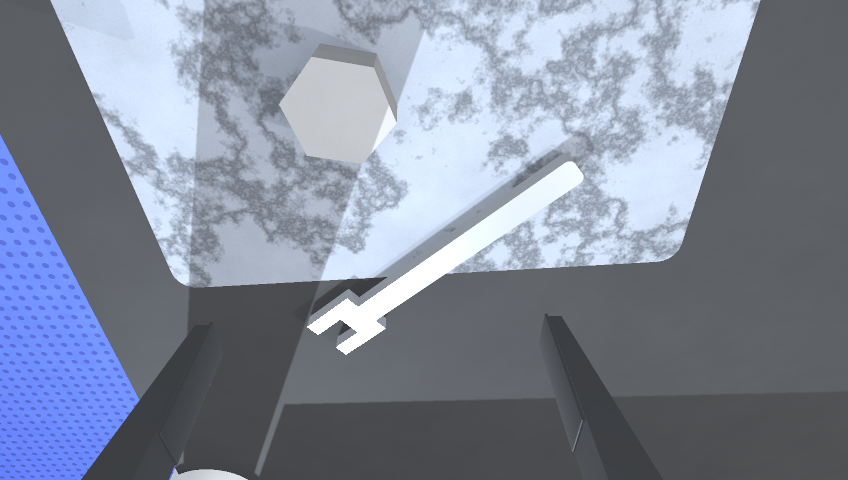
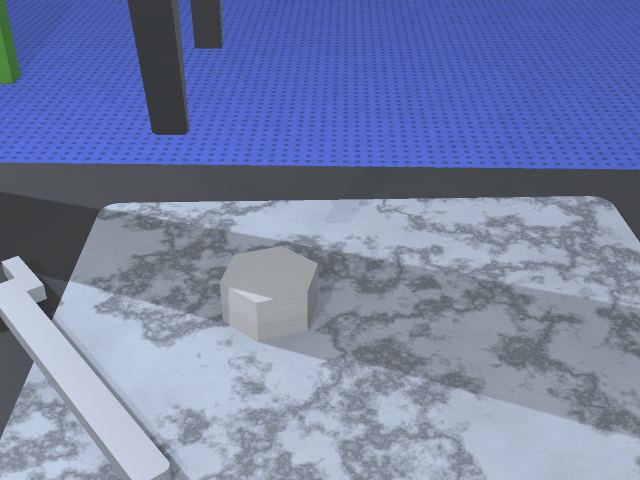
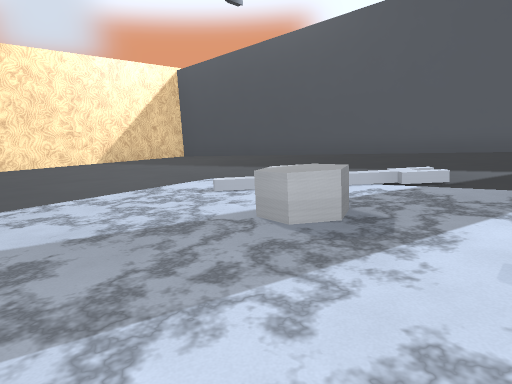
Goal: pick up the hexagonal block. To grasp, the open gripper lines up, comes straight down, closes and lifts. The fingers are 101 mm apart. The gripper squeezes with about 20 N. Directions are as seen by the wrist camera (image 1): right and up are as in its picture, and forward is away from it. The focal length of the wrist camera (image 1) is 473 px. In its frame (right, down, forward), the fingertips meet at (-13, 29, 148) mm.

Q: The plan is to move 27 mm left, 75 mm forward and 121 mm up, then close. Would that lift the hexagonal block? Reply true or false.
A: false

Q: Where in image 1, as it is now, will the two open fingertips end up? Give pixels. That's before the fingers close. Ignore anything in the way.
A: (229, 45) and (444, 43)
